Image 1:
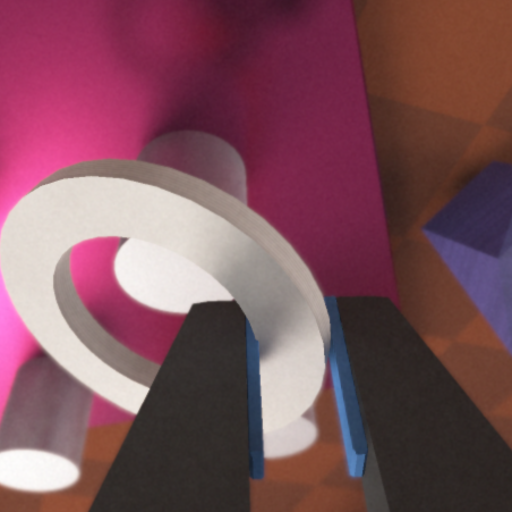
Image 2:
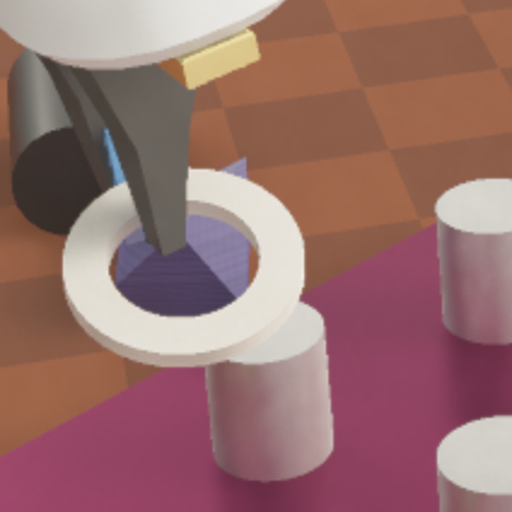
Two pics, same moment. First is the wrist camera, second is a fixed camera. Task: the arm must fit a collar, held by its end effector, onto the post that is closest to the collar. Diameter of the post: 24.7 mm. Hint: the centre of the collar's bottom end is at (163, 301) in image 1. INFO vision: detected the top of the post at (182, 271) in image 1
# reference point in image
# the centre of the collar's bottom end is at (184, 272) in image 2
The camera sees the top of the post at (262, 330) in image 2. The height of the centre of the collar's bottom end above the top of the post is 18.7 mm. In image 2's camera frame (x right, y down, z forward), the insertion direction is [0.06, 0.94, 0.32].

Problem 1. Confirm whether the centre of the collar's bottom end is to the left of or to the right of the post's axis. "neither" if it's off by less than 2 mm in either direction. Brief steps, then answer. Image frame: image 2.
Leading end at (184, 272), post at (262, 330)
Gap along the axis ≈ 18.7 mm
Pushed straight on, it lands at (192, 355)
Its miss has a component of 72.2 px to the left
Scale that way ≈ 5.02 px/mm
Offset = 72.2 / 5.02 = 14.4 mm
Answer: Left
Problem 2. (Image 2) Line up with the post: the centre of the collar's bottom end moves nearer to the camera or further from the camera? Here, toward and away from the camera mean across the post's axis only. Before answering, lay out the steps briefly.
Image 2: leading end at (184, 272), post at (262, 330)
Image 1: leading end at (163, 301), post at (182, 271)
Let g be the gap along the axis, d the offset away from image 2's camera, and s the offset to the right in image 2
s ≈ -14.4 mm
In image 2 it looks 12.7 mm out along the axis: 0.86 g + 0.51 d + 0.01 s = 12.7
In image 1 it looks -2.3 mm across the axis (right is positive): 0.96 d - 0.27 s = -2.3
Solving: g = 18.8 mm, d = -6.4 mm
Answer: Further
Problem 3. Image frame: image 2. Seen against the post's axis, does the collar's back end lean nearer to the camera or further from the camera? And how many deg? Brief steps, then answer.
If it were straight, the collar would be seen about 61° from end-on
It's seen about 41° from end-on
Its back end leans 61 - 41 = 20° nearer to the camera, so its leading end points further from the camera
Answer: Nearer, 20°
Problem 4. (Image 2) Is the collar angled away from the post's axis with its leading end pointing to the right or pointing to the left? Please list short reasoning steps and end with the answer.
Leading end at (184, 272)
10 mm back along its center line: (183, 237)
If it were straight, that would be at (179, 226)
The difference has a component of 2.5 px to the right
At about 5.17 px/mm, that's 2.5 / 5.17 = 0.5 mm
Its back end leans asin(0.5 / 10) = 3° that way, so its leading end points to the left
Answer: Left
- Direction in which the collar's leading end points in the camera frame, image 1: [0.32, -0.52, 0.79]
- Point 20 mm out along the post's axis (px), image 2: (254, 242)
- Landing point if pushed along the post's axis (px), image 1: (173, 209)
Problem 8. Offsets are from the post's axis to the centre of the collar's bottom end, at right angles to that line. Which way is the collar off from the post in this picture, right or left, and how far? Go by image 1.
Left, 2.5 mm
